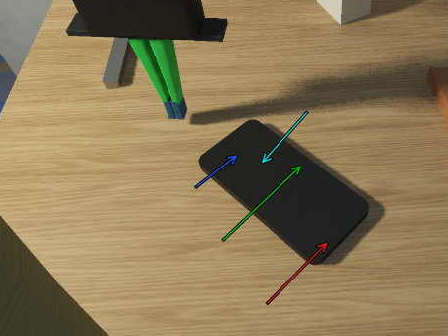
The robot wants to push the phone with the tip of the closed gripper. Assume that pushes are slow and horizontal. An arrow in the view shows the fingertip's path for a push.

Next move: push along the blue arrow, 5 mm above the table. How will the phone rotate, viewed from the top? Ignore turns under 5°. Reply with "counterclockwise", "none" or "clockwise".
clockwise
